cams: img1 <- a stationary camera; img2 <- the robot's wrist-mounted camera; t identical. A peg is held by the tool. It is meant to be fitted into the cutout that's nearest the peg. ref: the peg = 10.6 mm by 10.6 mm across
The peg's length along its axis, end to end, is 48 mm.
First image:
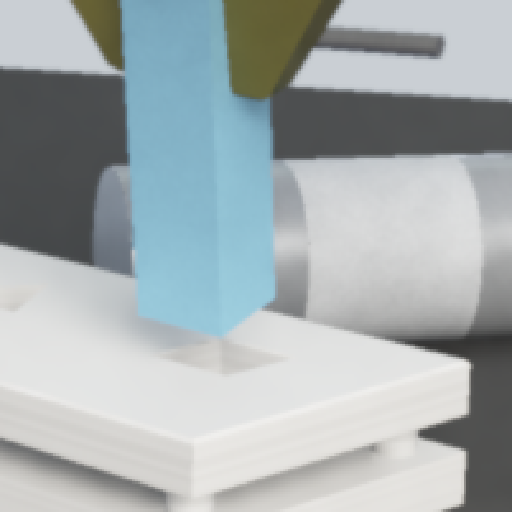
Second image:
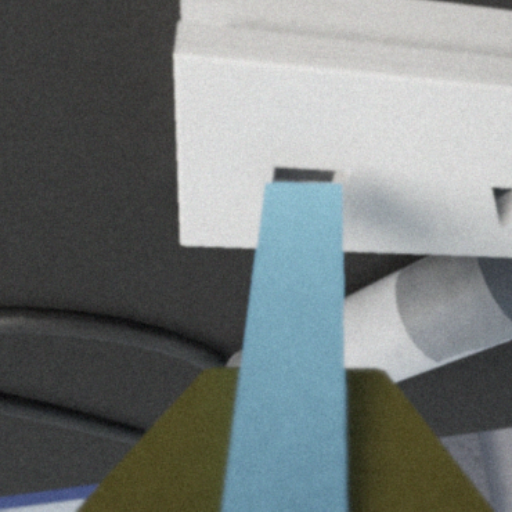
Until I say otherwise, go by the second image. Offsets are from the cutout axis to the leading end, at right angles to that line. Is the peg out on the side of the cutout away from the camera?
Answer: No

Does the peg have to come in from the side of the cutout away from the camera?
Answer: No

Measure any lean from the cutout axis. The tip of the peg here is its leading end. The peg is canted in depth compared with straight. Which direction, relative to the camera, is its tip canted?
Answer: Away from the camera

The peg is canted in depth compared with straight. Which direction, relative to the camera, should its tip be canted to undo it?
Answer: Toward the camera

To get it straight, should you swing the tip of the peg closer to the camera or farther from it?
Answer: closer

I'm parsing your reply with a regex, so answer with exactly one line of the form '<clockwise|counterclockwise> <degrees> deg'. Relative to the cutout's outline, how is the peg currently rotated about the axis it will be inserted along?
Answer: counterclockwise 10.1 deg

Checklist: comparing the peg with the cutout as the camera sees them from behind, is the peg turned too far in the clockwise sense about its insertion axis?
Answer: No

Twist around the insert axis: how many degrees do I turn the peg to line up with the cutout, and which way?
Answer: 10.1°, clockwise

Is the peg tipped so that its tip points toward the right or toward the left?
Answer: Its tip points toward the right.

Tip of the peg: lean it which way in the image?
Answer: Left

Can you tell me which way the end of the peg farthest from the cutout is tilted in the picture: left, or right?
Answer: Left
